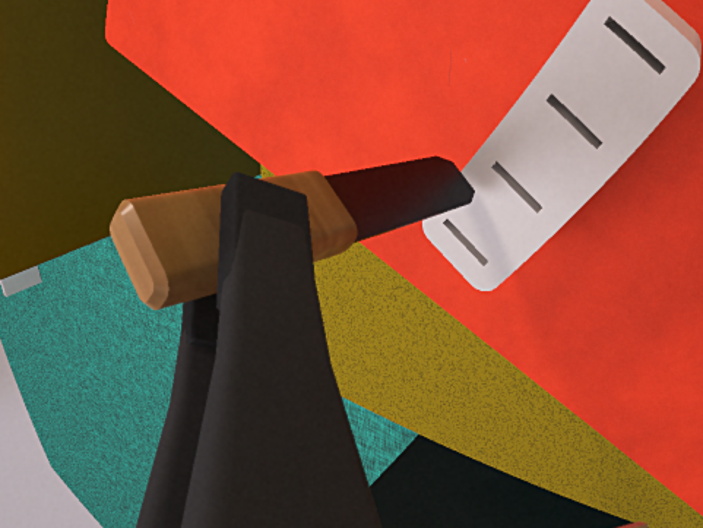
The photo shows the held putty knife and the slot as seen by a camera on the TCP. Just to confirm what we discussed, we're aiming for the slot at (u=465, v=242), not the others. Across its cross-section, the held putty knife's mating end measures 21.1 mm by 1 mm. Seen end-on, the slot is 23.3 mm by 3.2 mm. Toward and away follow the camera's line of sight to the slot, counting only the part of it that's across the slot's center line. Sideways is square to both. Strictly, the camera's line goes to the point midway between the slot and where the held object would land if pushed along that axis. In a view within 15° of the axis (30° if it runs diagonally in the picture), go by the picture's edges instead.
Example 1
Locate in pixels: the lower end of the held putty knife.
[463, 176]
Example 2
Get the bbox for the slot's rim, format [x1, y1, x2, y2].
[442, 218, 488, 266]
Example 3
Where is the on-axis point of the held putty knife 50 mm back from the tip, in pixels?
[383, 197]
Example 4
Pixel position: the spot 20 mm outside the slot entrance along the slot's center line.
[441, 263]
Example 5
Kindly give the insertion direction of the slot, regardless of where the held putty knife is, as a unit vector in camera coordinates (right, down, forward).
[0.71, -0.27, 0.64]
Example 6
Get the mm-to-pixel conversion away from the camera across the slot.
2.2
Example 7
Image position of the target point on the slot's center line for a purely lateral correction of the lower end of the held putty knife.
[464, 243]
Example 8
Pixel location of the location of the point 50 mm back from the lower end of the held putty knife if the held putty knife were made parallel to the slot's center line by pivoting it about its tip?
[391, 226]
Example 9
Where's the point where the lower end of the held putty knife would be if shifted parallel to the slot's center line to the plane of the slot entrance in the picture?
[464, 175]
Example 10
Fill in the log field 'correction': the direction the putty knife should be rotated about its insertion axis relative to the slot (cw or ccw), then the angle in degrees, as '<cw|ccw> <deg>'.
ccw 4
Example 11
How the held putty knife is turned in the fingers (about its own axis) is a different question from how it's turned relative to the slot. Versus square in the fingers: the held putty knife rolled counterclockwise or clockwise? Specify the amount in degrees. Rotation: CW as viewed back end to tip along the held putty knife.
Clockwise, 1 deg
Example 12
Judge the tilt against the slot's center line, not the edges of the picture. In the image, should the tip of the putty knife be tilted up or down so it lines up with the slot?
up
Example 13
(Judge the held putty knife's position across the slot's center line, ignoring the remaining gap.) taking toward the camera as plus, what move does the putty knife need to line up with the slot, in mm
-18.0 mm
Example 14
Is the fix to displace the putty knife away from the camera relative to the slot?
Yes
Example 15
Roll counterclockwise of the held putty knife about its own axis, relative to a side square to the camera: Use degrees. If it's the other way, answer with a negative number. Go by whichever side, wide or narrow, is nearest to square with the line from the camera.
27
